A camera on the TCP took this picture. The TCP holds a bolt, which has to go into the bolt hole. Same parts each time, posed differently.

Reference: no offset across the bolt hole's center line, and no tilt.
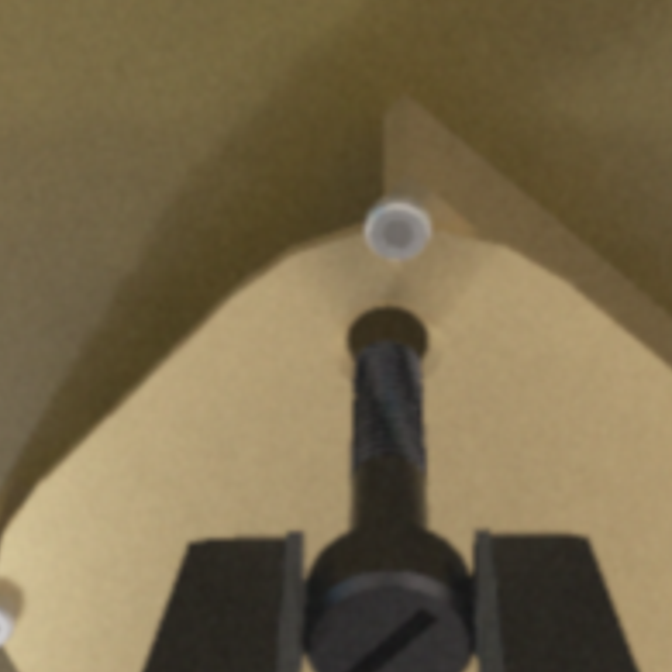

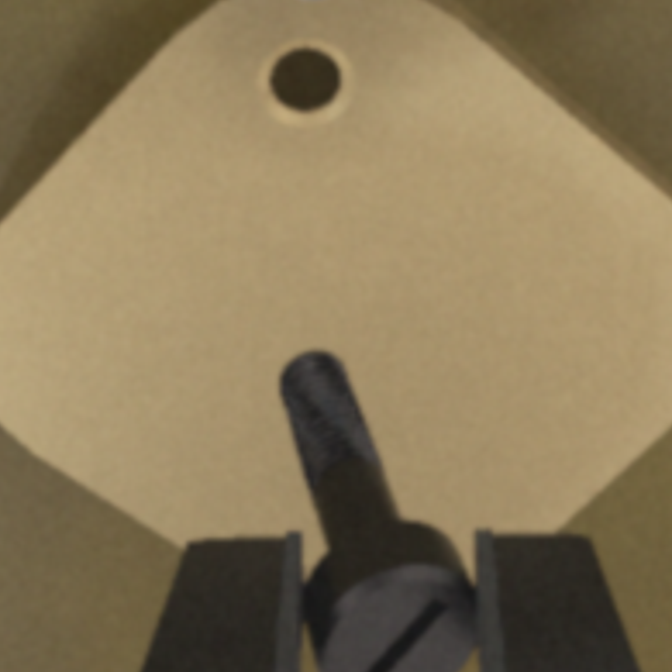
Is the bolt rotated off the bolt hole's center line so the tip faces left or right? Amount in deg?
10 degrees left

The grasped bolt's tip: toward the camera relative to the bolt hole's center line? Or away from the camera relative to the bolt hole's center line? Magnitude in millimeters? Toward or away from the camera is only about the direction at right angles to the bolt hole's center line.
13.7 mm away
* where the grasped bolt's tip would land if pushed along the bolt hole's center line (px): [303, 204]
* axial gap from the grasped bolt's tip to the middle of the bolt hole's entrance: 29.0 mm

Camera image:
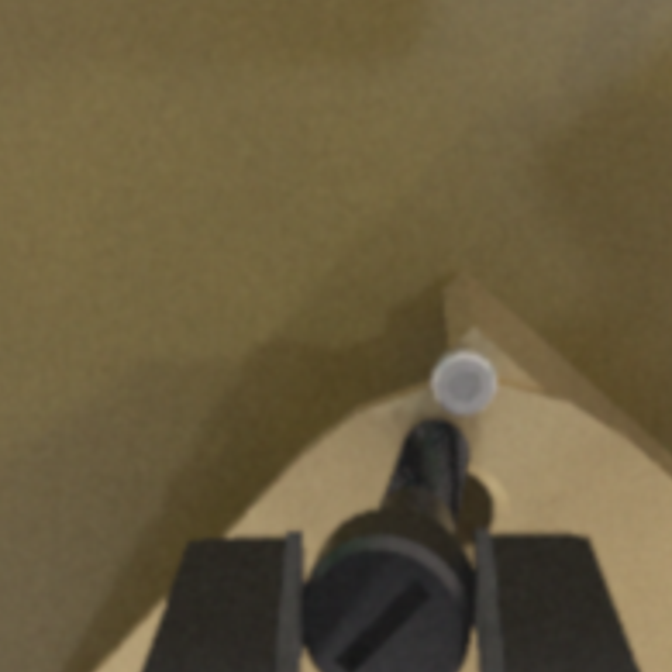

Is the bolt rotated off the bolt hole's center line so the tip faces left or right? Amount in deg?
9 degrees right

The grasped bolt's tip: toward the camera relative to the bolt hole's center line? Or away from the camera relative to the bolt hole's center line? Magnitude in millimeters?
6.1 mm toward
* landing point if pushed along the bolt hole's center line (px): [436, 447]
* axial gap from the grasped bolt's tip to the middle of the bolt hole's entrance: 0.6 mm

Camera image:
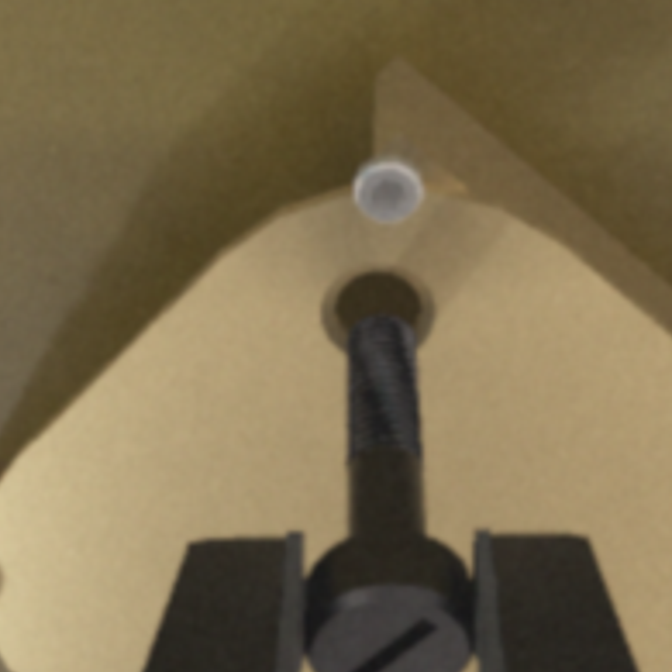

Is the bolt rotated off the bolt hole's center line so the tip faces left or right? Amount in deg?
1 degree left

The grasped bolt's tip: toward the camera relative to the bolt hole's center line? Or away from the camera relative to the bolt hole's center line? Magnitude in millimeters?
2.2 mm away
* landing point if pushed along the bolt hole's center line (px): [381, 336]
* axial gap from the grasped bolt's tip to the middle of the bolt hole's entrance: 0.5 mm

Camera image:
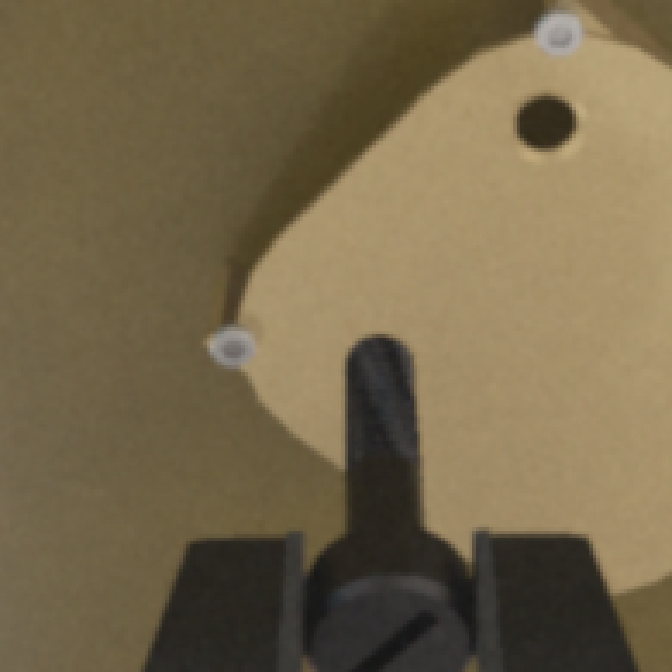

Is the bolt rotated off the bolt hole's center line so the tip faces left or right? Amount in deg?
1 degree left

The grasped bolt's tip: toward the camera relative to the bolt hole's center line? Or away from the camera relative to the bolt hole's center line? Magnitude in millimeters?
4.5 mm toward
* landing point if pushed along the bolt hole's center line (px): [374, 115]
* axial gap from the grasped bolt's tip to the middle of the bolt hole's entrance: 45.4 mm

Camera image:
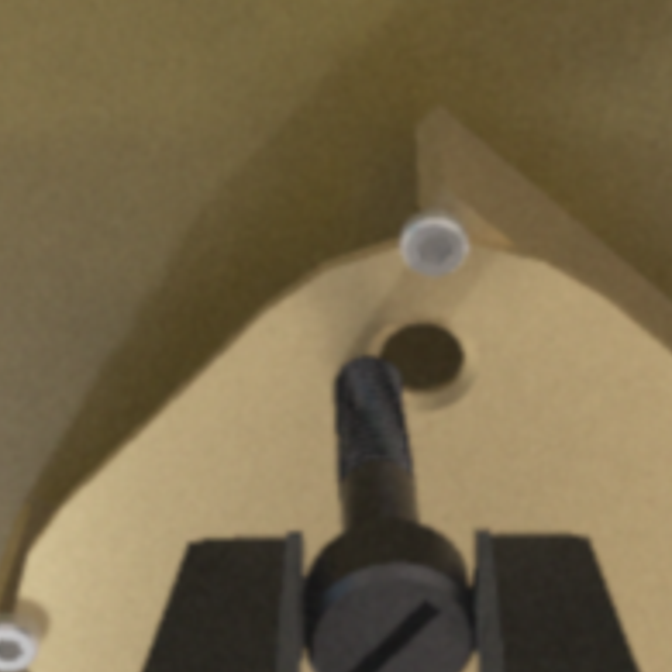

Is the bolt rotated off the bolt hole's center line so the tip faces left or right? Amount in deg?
4 degrees left

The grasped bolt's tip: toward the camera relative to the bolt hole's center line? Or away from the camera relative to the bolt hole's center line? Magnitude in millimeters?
1.6 mm away
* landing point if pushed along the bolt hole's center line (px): [366, 381]
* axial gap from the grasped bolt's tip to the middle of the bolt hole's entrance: 0.4 mm

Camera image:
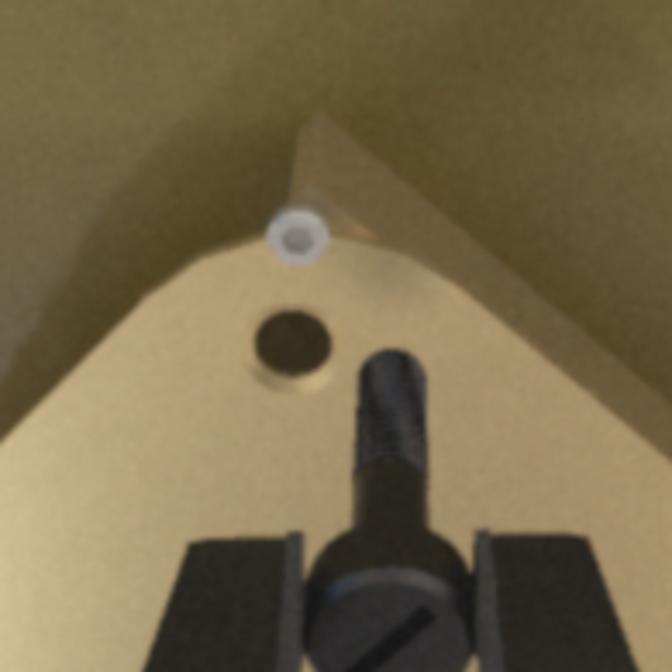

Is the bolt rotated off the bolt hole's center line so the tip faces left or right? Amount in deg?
0 degrees

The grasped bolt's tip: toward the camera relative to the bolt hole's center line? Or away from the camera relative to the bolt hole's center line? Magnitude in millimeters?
4.0 mm toward
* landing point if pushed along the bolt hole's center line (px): [392, 318]
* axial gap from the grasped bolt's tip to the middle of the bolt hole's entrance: 8.8 mm
